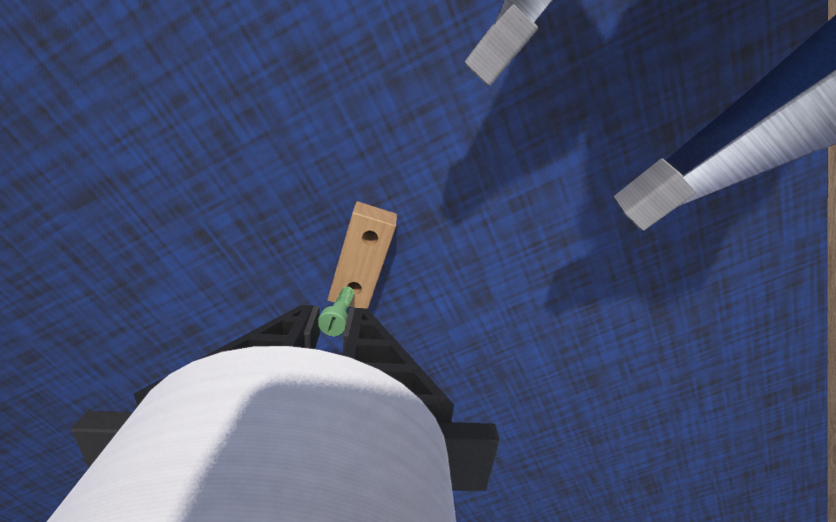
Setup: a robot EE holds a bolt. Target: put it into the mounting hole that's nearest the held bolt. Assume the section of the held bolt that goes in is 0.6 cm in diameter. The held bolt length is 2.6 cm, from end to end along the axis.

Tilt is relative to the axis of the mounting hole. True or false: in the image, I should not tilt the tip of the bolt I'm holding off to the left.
False
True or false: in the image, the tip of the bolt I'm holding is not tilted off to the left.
True
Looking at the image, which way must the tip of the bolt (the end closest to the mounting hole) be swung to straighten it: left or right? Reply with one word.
left
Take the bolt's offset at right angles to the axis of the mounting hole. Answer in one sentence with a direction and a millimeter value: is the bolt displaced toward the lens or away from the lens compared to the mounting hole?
It is displaced 1.0 mm away from the lens.
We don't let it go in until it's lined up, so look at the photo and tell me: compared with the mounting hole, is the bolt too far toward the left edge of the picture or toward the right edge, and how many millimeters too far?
Toward the left edge, 2.3 mm
